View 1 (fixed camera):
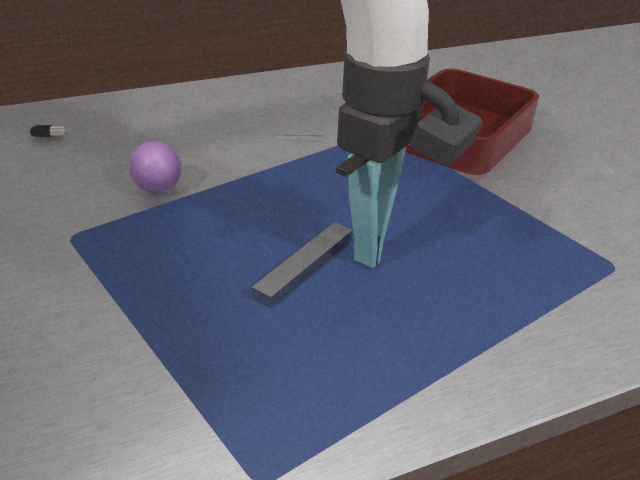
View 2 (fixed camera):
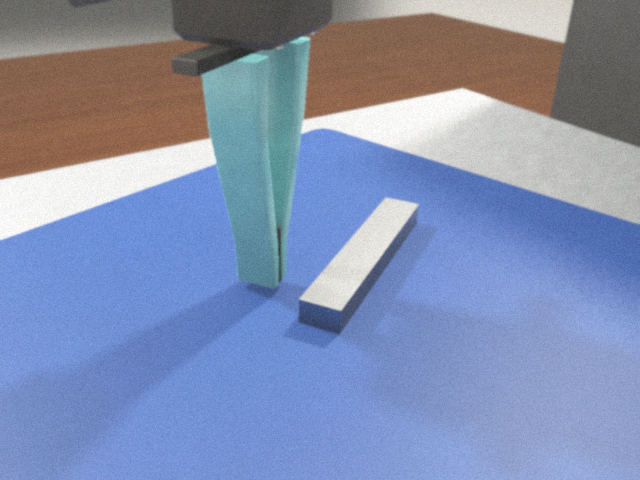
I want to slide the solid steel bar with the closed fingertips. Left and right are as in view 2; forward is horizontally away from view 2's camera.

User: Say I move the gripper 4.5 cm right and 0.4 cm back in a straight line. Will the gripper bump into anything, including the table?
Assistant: Yes
